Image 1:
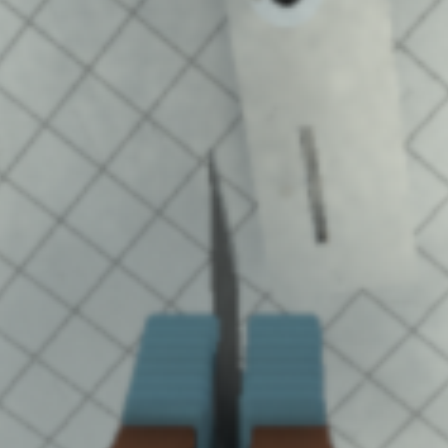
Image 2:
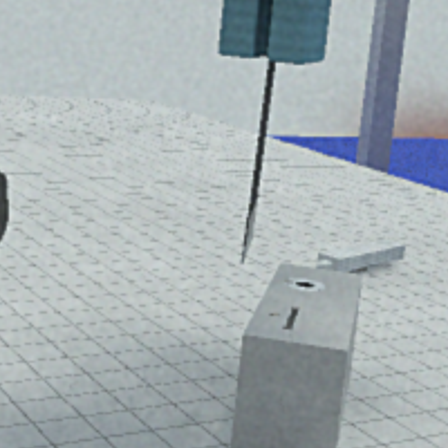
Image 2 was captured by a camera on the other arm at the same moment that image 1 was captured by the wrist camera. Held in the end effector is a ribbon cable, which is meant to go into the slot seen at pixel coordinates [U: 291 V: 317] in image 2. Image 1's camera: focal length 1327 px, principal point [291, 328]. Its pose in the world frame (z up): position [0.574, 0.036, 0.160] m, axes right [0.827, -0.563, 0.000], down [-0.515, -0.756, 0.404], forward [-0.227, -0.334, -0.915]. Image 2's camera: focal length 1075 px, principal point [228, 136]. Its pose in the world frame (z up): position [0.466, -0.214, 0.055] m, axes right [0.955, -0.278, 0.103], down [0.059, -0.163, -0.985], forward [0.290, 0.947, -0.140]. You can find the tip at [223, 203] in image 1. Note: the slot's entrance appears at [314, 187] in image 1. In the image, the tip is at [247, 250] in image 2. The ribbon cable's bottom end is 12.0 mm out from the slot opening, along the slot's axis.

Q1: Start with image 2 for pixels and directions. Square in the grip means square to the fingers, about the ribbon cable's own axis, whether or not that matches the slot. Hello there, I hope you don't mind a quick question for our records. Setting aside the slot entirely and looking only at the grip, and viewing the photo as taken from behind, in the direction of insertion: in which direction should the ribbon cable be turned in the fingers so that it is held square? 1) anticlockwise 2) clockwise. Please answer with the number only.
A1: 2
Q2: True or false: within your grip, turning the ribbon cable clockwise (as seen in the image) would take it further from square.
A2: False
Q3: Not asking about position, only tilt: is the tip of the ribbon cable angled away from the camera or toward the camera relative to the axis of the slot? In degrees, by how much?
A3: away, 7.7 deg
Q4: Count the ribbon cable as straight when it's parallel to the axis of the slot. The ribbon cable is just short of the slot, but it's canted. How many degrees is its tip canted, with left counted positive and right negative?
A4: +1.5°
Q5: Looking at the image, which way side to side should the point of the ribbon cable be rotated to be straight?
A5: Right
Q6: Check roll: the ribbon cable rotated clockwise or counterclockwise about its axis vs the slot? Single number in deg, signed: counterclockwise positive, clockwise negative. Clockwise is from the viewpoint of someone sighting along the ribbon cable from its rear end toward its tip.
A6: 2.2
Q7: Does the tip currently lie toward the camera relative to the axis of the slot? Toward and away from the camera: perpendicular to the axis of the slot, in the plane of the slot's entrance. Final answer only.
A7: no
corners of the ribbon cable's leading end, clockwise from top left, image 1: [208, 149], [213, 148], [237, 254], [232, 255]
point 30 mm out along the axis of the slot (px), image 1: [318, 267]
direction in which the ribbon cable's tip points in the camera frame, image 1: [-0.06, -0.51, 0.86]
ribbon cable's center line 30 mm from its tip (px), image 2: [265, 114]
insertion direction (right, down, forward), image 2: [-0.10, 0.98, 0.14]
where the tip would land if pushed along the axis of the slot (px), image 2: [241, 304]
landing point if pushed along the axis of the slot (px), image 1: [227, 174]
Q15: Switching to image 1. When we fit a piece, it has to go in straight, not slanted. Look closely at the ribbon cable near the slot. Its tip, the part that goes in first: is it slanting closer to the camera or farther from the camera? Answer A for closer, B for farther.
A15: A
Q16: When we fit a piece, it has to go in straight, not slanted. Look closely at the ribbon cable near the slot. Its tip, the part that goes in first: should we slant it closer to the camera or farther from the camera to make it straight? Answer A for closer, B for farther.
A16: B
